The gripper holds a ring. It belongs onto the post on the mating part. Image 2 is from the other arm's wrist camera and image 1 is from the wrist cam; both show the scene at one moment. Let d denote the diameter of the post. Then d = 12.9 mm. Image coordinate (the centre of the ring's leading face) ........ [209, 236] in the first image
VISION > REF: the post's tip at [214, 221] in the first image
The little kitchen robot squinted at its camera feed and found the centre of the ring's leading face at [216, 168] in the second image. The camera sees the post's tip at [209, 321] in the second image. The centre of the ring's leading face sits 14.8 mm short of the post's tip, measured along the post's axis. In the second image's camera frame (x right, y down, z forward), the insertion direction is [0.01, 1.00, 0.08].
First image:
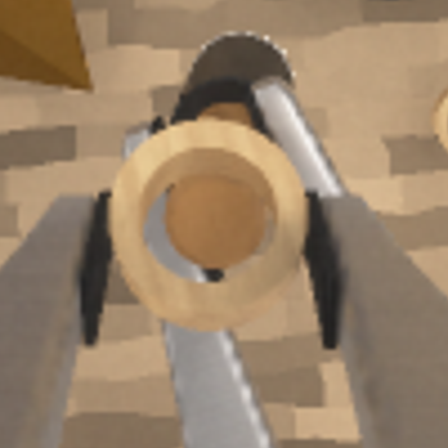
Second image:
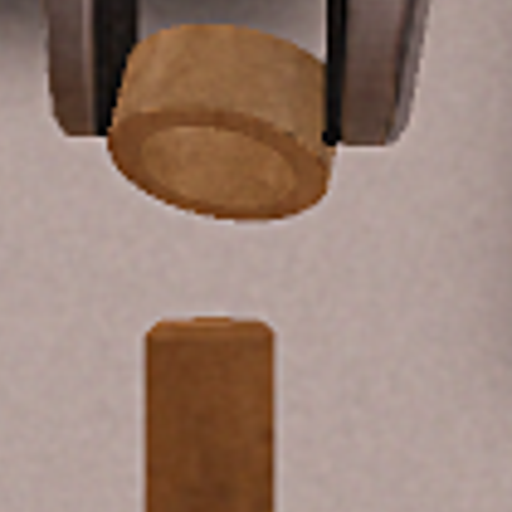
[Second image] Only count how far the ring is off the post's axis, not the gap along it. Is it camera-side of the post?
No.
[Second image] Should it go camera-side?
Yes.
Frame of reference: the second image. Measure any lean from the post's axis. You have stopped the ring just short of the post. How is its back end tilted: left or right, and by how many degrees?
Right, 11.4°
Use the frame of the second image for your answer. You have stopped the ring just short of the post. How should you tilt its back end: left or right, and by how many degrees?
Left, 11.4°
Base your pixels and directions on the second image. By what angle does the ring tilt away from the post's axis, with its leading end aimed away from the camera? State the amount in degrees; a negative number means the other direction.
-28.0
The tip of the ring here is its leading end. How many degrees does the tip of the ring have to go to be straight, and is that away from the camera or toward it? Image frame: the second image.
28.0°, away from the camera
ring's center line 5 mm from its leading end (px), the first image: [208, 224]
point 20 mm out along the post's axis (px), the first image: [206, 264]
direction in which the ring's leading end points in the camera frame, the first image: [0.06, 0.44, 0.90]
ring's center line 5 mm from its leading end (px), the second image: [226, 124]
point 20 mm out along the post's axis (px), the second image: [209, 114]
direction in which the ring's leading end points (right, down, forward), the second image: [-0.22, 0.90, -0.37]
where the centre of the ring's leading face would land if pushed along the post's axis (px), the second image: [217, 320]
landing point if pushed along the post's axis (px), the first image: [215, 206]
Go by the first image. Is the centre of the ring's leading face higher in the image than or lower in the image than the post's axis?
higher
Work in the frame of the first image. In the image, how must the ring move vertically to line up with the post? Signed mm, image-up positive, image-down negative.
-1.8 mm
